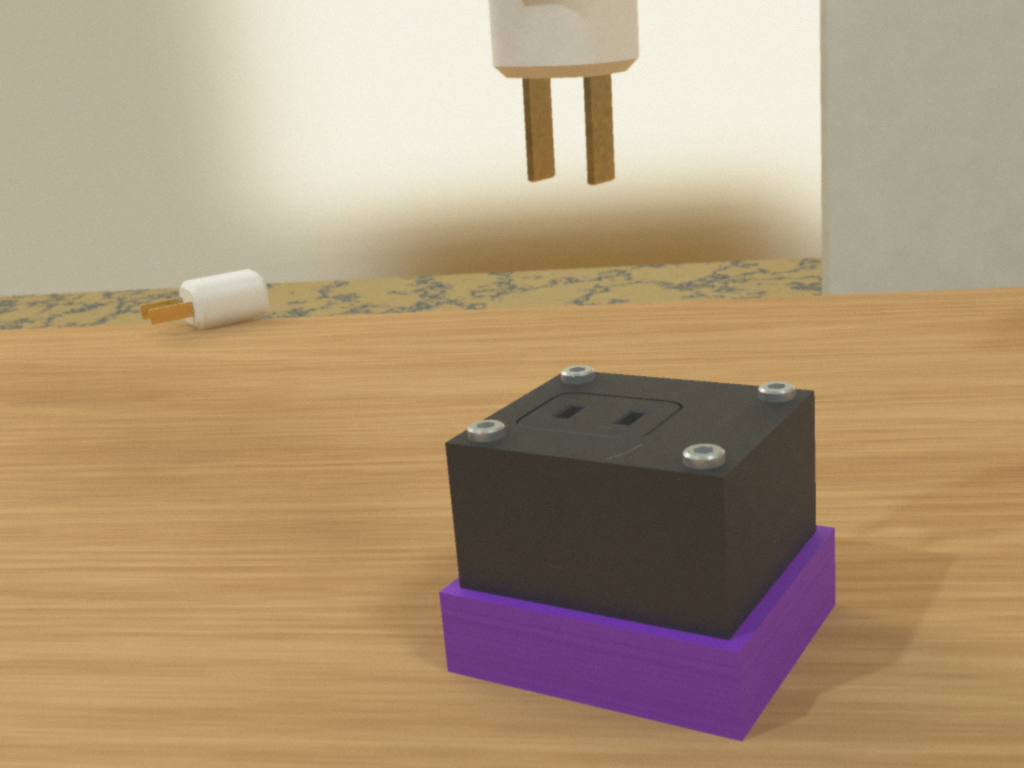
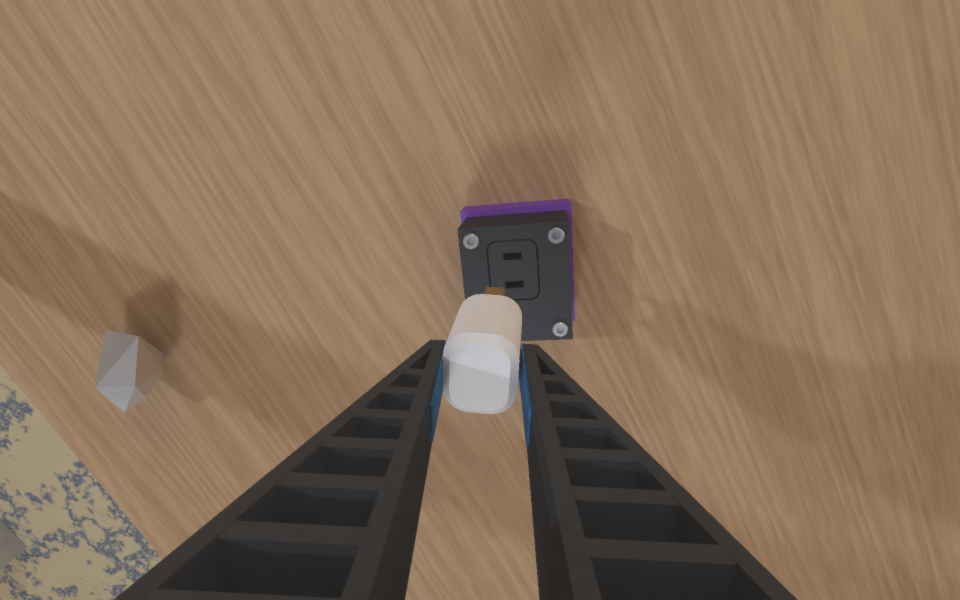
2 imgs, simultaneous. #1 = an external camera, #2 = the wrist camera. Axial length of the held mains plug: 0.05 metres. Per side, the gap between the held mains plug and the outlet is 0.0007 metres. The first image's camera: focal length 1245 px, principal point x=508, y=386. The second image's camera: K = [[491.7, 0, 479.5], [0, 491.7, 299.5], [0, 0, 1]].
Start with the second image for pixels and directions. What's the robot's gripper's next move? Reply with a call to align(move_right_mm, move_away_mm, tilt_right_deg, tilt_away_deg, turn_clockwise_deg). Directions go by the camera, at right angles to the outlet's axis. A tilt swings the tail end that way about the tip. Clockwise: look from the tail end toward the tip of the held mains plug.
align(4.4, -1.0, 0, -1, -7)
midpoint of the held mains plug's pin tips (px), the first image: x=571, y=181
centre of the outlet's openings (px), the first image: x=599, y=414
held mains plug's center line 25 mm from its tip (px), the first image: x=564, y=32
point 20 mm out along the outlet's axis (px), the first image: x=592, y=310
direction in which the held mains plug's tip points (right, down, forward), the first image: [0.06, 0.95, 0.30]
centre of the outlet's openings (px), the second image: x=513, y=270
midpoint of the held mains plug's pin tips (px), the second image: x=494, y=306
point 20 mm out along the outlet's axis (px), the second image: x=511, y=284
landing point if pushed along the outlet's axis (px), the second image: x=503, y=271
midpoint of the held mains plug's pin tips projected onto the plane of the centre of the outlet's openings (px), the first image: x=587, y=421
